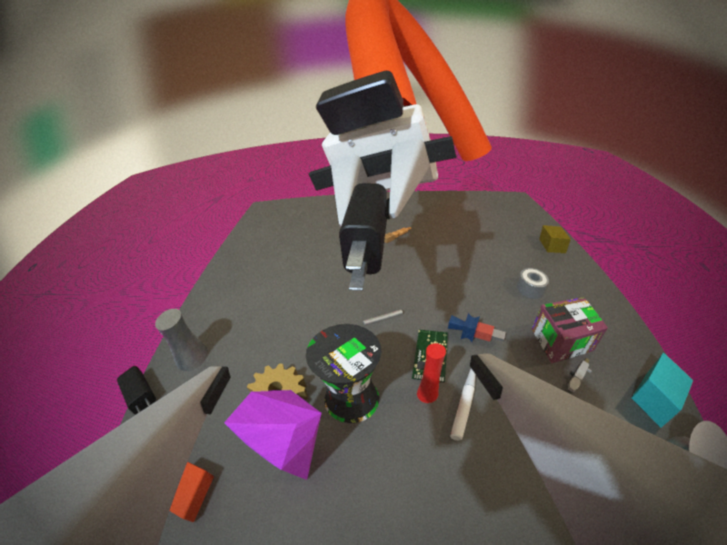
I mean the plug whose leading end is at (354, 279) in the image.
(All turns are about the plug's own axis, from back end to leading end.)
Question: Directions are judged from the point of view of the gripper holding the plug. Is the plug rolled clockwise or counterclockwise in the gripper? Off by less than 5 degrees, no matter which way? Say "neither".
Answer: counterclockwise
